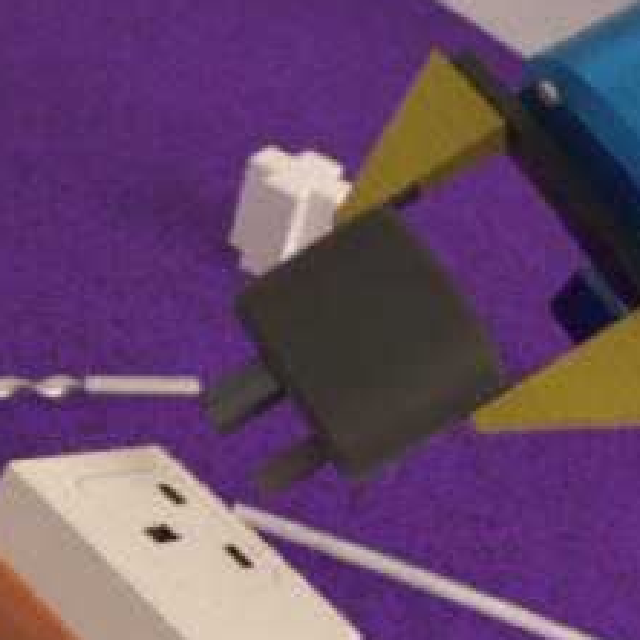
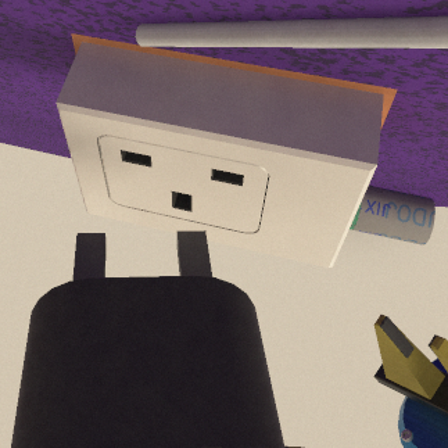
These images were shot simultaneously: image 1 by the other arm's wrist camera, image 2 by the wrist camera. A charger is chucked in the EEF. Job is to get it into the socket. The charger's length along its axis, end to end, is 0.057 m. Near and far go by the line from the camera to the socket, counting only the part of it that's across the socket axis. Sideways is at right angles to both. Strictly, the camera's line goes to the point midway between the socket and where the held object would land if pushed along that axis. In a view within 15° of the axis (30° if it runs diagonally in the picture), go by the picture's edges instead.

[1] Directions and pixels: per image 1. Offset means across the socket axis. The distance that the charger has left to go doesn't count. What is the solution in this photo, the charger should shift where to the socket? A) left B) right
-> B
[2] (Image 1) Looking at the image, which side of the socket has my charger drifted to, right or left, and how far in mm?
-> Left, 3.3 mm
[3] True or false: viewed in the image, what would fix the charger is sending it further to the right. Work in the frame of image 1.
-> True
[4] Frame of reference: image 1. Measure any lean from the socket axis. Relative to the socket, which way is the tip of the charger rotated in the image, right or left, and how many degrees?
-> Left, 25 degrees
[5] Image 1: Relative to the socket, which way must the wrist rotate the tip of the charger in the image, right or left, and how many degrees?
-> Right, 25 degrees
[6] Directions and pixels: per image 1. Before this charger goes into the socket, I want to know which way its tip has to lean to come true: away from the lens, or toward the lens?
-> Away from the lens
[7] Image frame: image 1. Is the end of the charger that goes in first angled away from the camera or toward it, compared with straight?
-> toward
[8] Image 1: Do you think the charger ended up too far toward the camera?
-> No
